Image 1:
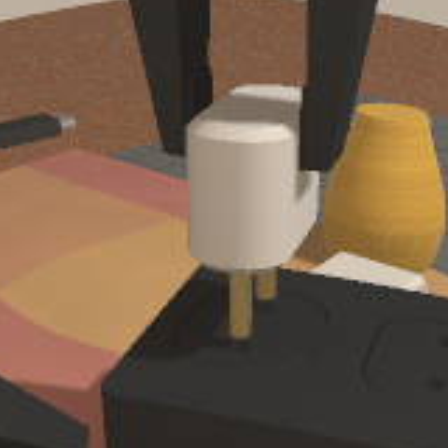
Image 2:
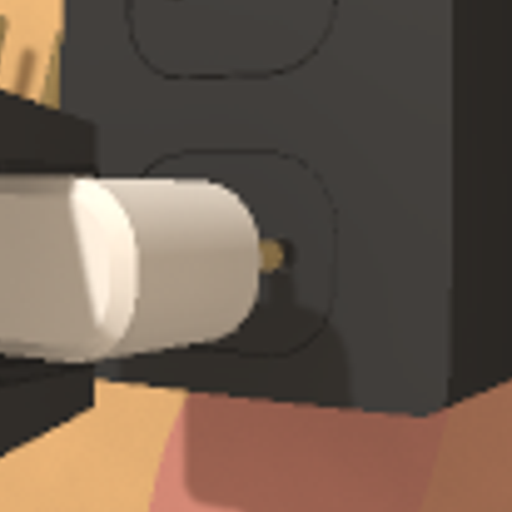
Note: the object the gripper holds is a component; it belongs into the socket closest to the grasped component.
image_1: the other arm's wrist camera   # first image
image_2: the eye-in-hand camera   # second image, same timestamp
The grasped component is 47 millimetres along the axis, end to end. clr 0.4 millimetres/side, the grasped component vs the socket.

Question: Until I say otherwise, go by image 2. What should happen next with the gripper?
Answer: It's lined up and straight, so slide it straight in.

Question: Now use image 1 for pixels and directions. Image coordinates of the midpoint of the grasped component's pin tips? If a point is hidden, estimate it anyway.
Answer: (253, 315)

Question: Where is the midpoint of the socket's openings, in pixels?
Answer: (252, 326)

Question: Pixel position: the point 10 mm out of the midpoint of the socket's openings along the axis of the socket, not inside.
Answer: (253, 284)

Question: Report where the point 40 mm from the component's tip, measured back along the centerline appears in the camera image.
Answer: (257, 136)

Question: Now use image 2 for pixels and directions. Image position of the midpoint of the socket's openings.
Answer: (224, 252)

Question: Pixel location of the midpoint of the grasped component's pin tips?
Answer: (213, 253)

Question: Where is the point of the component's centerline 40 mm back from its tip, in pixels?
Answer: (27, 264)

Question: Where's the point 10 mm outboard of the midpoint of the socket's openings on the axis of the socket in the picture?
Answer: (185, 255)

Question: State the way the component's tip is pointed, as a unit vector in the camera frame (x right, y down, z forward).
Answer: [0.55, 0.00, 0.83]

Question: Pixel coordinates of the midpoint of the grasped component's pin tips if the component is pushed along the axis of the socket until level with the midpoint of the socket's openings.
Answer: (222, 252)

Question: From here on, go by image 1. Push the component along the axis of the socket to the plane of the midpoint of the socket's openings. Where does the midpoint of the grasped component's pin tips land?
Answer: (253, 325)
